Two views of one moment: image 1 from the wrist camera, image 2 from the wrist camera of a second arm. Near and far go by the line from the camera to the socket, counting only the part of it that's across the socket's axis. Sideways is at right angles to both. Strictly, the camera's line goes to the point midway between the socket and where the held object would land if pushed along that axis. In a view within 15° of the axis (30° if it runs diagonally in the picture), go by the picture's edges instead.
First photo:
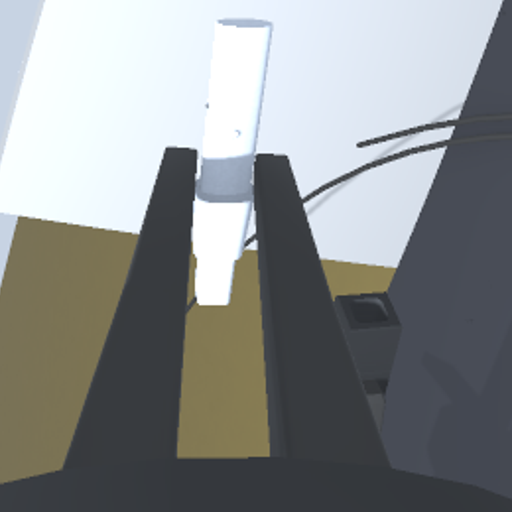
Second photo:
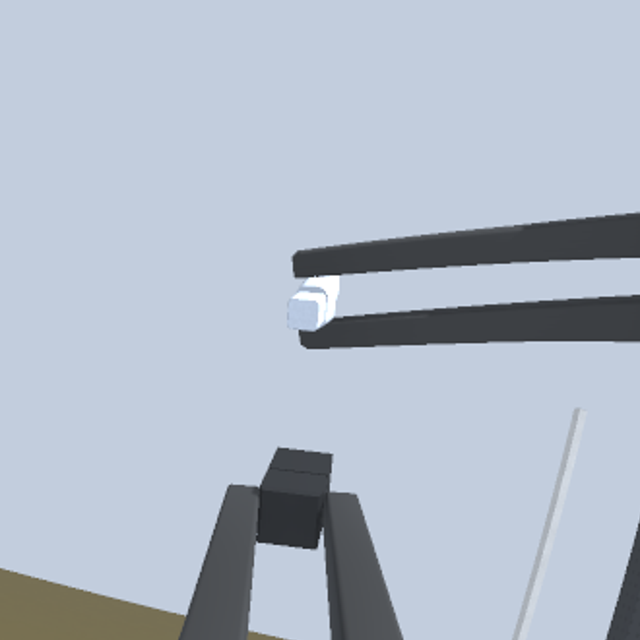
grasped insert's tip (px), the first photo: (211, 295)
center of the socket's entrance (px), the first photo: (368, 310)
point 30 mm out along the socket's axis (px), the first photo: (392, 197)
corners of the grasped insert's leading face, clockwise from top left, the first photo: (193, 284), (225, 283), (230, 305), (198, 306)
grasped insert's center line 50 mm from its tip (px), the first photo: (237, 83)
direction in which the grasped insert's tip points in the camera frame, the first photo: [-0.11, 0.86, 0.51]
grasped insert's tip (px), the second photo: (303, 314)
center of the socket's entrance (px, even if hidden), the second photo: (303, 475)
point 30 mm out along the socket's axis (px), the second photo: (317, 434)
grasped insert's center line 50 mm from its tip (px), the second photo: (328, 290)
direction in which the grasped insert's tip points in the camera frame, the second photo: [-0.15, 0.30, -0.94]
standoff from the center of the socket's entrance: 4.5 mm
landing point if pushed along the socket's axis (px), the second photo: (300, 318)
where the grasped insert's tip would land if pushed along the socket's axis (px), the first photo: (210, 311)

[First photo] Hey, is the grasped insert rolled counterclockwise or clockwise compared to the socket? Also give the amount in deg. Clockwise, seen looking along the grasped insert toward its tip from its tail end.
clockwise, 0.3°

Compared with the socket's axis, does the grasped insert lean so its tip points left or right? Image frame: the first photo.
left

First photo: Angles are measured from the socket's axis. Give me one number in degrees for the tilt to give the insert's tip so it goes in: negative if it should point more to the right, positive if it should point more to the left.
-2.1°

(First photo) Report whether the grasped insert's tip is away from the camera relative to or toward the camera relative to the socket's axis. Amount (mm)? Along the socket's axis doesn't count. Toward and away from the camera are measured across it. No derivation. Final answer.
toward, 7.3 mm

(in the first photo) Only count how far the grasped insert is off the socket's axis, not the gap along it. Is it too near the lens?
Yes

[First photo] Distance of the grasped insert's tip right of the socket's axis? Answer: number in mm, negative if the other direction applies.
-33.4

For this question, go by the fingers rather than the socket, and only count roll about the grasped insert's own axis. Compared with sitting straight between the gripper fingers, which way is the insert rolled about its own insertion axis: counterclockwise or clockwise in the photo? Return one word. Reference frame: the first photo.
counterclockwise

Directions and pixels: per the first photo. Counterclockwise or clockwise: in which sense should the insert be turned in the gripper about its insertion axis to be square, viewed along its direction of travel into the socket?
Clockwise

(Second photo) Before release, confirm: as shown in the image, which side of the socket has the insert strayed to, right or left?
Left

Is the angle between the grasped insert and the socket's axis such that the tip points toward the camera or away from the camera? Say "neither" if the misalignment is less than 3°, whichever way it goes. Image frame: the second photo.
neither
